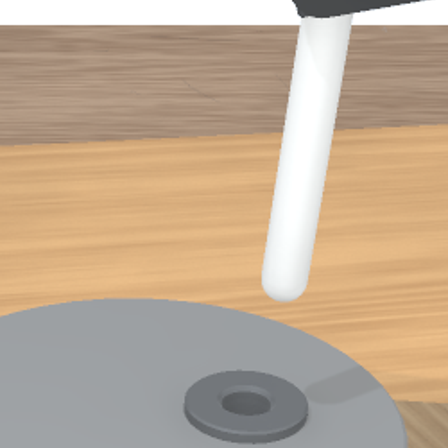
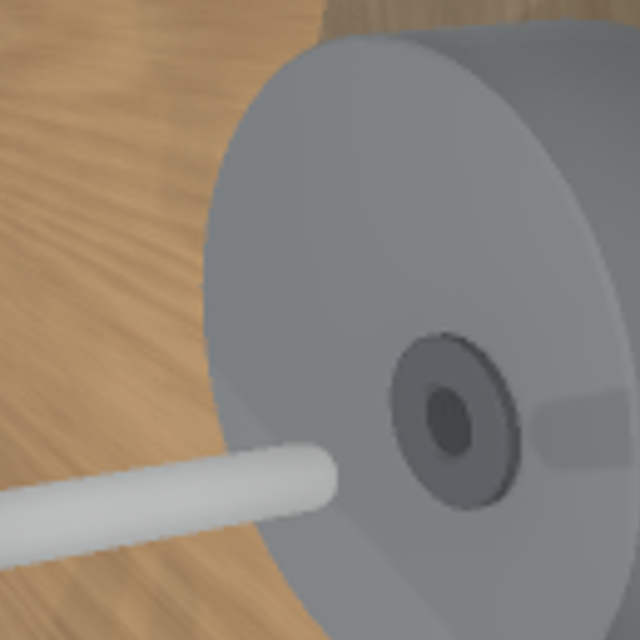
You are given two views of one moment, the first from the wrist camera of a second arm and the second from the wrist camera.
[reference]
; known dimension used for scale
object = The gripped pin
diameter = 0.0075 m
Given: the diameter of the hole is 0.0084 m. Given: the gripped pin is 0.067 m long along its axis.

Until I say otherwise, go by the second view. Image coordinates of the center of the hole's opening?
(443, 422)

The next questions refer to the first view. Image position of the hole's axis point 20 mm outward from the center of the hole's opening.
(254, 292)

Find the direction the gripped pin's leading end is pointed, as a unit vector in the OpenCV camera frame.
[-0.13, 0.87, 0.48]

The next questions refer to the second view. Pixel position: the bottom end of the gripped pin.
(329, 472)

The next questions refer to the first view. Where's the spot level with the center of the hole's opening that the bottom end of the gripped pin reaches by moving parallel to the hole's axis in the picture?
(272, 401)

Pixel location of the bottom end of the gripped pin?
(280, 299)

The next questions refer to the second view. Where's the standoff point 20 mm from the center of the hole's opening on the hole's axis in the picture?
(299, 450)

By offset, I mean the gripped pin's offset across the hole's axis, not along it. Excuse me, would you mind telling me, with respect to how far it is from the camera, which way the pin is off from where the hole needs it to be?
Too near the camera

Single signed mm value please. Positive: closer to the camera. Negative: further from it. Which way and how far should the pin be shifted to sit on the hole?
-3.2

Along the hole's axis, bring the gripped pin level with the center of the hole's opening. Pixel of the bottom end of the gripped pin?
(467, 444)

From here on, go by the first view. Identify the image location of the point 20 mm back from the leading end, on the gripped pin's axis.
(300, 178)

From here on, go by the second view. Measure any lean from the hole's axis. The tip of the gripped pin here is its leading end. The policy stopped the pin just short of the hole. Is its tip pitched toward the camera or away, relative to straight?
Its tip is pitched away from the camera.

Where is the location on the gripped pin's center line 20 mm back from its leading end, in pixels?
(181, 498)

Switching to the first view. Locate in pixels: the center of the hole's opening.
(246, 399)
